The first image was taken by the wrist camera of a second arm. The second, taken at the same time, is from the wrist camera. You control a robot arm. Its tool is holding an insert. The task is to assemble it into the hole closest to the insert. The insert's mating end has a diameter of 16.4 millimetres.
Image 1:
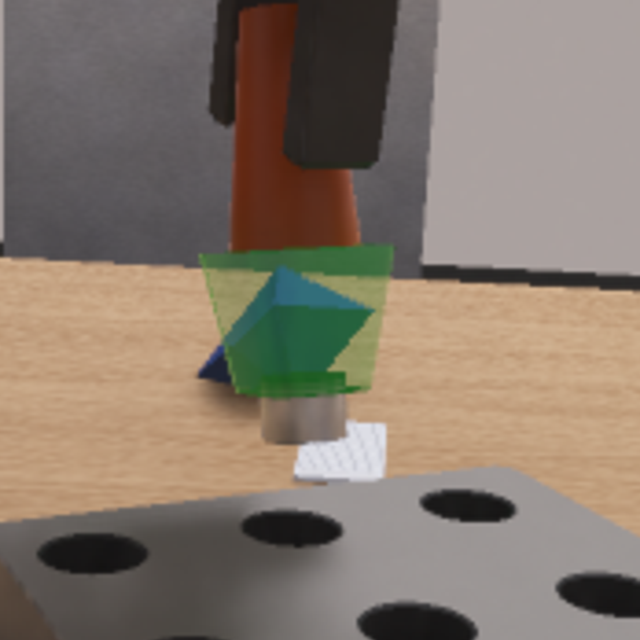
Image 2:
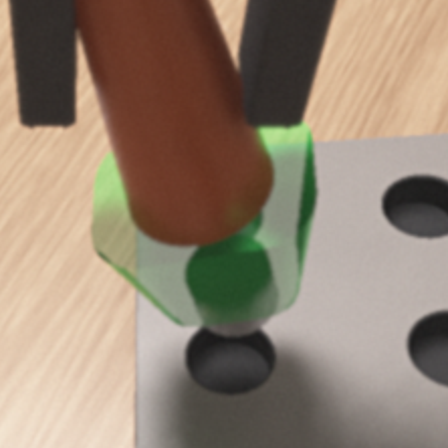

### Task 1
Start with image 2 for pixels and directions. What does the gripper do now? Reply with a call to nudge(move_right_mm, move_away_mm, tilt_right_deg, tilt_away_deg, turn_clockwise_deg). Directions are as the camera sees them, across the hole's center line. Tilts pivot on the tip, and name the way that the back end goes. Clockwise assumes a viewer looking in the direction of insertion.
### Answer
nudge(-1.2, -1.2, 12, 2, 0)
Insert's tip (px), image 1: [305, 439]
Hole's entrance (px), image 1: [292, 527]
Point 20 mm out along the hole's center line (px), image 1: [297, 428]
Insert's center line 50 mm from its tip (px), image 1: [291, 173]
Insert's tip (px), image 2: [238, 303]
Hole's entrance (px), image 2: [229, 355]
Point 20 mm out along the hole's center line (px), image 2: [232, 302]
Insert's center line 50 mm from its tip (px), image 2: [179, 125]
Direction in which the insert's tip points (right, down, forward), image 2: [0.33, 0.47, 0.82]
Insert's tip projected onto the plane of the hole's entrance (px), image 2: [235, 351]
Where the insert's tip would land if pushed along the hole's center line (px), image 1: [300, 529]
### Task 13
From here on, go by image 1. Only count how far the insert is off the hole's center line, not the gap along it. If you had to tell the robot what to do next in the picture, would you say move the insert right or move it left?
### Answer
I'd say move it left.
